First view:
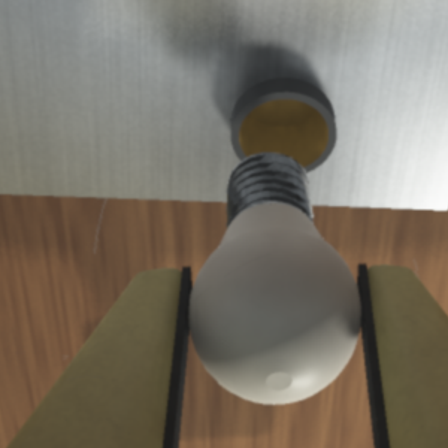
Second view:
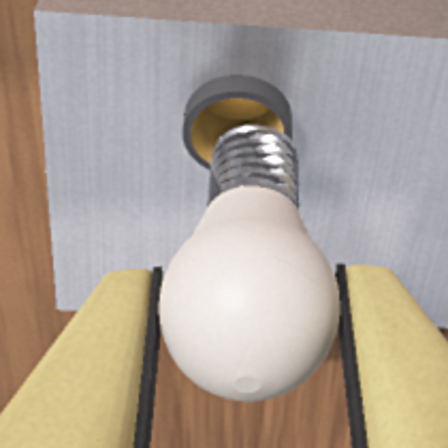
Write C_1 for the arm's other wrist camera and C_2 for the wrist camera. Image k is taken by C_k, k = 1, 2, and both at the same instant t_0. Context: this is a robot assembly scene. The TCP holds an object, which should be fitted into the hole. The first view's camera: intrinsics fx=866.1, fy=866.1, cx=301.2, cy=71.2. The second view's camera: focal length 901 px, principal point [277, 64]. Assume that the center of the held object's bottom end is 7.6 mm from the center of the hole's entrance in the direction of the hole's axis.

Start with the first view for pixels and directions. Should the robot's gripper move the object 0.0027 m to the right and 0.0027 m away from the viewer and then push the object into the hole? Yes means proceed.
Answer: No. That move goes the wrong way. Shift the object 0.0027 m to the right and 0.0027 m toward the viewer. Then slide it straight in.

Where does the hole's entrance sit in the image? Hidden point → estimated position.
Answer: [283, 136]

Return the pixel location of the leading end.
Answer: [267, 183]

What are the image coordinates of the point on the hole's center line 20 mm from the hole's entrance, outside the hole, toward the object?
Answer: [288, 227]

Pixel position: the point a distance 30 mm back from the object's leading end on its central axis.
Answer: [277, 344]

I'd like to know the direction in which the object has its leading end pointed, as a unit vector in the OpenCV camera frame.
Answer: [-0.07, -0.50, 0.86]

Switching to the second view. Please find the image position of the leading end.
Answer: [255, 155]

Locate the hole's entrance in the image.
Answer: [237, 135]

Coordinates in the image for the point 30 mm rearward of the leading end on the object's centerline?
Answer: [248, 342]

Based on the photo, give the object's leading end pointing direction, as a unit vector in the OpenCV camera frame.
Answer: [0.00, -0.60, 0.80]

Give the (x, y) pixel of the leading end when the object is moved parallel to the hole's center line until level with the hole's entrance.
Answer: [255, 120]

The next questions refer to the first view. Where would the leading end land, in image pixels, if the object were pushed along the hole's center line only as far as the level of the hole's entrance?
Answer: [266, 151]

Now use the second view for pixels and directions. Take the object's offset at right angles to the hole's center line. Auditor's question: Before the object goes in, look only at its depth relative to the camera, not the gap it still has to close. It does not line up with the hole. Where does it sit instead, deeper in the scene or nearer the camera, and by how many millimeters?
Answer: Nearer the camera, 2.8 mm

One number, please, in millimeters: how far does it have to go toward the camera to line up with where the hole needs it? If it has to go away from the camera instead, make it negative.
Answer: -2.8 mm
